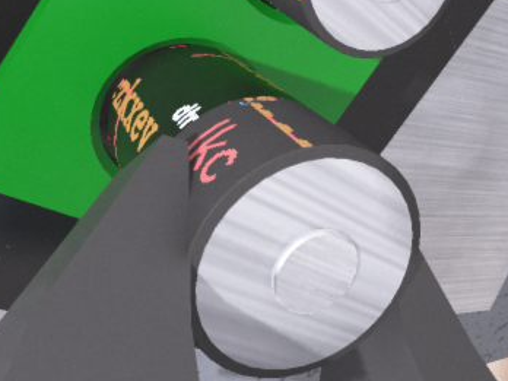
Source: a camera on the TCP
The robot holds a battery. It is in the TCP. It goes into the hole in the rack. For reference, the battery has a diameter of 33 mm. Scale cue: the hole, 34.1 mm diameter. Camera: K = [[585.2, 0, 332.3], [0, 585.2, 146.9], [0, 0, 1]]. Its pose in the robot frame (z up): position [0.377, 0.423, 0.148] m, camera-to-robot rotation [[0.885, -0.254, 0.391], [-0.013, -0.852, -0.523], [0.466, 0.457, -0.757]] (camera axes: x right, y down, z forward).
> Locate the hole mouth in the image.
(185, 123)

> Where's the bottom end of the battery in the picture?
(190, 122)

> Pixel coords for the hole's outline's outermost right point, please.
(259, 106)

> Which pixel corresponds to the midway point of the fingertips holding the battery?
(265, 184)

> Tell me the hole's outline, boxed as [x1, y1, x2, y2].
[101, 47, 259, 191]

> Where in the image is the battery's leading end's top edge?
(176, 45)

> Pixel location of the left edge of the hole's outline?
(102, 142)

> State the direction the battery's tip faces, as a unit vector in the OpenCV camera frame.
[-0.45, -0.34, 0.82]

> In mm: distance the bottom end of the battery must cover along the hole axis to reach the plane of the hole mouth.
2.2 mm

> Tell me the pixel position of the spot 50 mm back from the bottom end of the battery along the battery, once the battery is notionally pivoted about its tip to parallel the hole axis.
(286, 266)

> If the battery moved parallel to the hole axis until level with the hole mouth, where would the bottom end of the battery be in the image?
(187, 117)

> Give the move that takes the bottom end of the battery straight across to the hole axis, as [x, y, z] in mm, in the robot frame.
[-0.6, -1.2, 0.0]

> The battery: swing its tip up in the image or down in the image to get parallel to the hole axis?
Up

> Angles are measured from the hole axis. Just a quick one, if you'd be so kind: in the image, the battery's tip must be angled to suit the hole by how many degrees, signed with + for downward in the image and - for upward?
-8°

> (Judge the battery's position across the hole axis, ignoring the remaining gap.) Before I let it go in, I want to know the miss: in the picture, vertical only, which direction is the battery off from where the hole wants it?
Up

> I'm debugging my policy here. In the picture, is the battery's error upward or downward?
Upward

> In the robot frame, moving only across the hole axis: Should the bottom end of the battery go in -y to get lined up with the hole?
Yes

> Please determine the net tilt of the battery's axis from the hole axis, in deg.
8°
